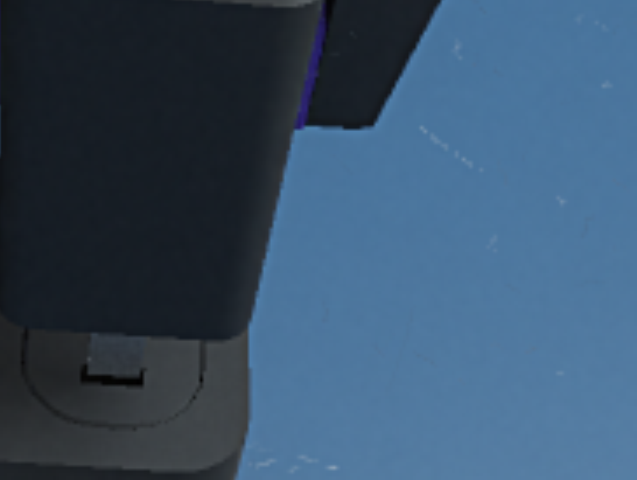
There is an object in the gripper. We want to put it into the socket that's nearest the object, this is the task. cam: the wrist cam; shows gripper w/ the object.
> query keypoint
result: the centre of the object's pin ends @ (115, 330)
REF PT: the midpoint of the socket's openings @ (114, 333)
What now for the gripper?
It's lined up and straight, so push it straight in.
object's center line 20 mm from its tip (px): (128, 220)
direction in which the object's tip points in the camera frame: [-0.12, 0.70, 0.71]
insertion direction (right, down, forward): [-0.12, 0.70, 0.70]
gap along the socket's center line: 1.3 mm
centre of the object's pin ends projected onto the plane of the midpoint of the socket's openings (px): (114, 336)
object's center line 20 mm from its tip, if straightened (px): (129, 220)
